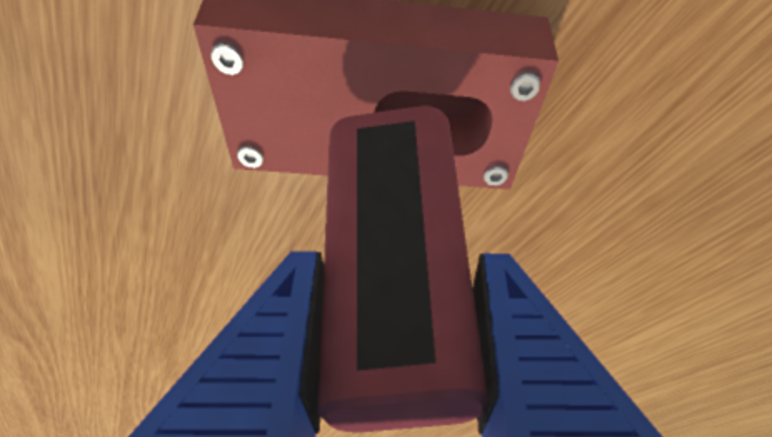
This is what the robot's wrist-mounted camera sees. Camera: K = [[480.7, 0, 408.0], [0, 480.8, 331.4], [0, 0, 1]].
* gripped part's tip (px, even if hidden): (390, 136)
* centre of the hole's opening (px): (432, 125)
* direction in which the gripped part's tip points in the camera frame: [-0.05, -0.87, 0.48]
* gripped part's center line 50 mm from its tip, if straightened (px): (384, 347)
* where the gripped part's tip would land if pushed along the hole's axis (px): (391, 101)

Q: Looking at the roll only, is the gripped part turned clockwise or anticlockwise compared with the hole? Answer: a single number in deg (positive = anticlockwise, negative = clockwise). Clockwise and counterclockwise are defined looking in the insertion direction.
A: 12.4

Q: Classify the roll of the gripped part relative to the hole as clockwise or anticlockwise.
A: anticlockwise

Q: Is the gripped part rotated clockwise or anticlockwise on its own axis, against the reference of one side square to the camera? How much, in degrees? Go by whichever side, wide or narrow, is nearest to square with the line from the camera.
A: anticlockwise, 6.4°

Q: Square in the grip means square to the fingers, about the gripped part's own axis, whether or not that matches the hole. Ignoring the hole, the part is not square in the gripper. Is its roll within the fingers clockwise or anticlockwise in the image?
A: Anticlockwise

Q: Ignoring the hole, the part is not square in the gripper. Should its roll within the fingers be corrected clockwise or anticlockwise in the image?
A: Clockwise

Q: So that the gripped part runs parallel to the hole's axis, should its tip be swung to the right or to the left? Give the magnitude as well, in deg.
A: right, 3.0°

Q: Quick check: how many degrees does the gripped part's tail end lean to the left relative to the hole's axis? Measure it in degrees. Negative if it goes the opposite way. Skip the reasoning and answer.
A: -3.0

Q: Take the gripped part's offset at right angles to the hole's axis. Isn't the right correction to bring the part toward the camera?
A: No

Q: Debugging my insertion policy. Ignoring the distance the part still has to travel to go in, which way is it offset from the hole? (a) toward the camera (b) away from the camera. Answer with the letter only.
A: a
